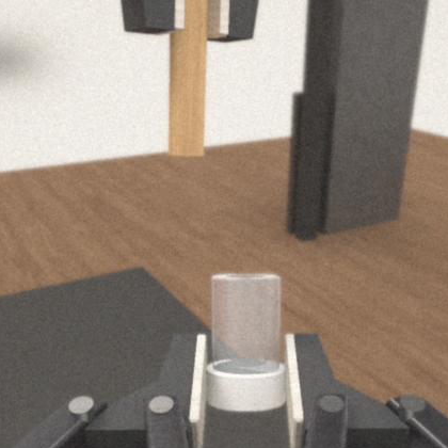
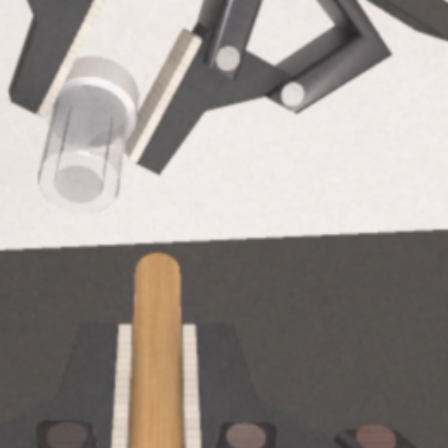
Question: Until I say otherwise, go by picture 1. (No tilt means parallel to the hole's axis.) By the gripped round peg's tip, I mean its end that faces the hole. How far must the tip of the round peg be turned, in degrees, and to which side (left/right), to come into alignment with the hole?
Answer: 3 degrees, right
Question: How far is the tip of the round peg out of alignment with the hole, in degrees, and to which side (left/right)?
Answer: 3 degrees, left
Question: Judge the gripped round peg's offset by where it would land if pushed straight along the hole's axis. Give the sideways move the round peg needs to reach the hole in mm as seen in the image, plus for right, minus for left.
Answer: +12.5 mm
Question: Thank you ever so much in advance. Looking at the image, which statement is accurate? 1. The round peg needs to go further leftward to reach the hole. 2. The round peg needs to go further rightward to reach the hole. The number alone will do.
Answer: 2
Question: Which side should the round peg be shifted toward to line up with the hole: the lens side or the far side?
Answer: the far side
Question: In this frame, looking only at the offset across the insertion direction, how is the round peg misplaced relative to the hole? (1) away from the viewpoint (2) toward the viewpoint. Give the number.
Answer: 2
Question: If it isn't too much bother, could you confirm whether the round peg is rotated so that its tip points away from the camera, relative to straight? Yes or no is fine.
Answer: Yes
